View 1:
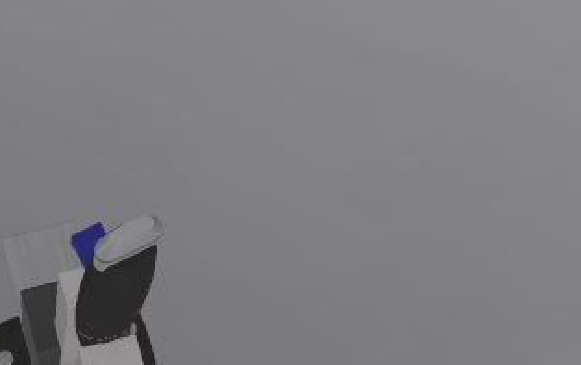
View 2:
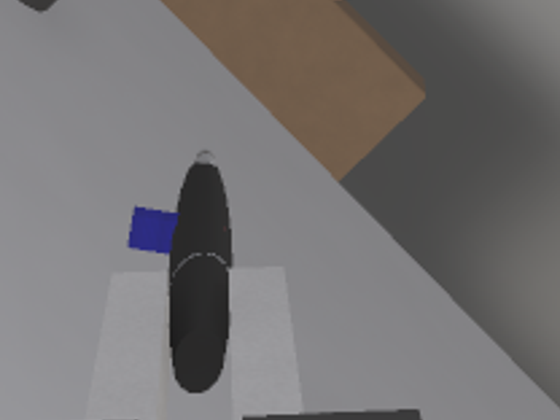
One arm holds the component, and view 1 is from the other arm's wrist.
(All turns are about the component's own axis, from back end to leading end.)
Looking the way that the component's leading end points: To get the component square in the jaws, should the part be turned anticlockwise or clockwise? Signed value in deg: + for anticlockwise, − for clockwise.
12

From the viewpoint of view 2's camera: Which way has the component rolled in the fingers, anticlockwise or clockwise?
clockwise

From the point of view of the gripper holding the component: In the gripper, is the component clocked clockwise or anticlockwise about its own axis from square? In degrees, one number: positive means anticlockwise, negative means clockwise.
-12
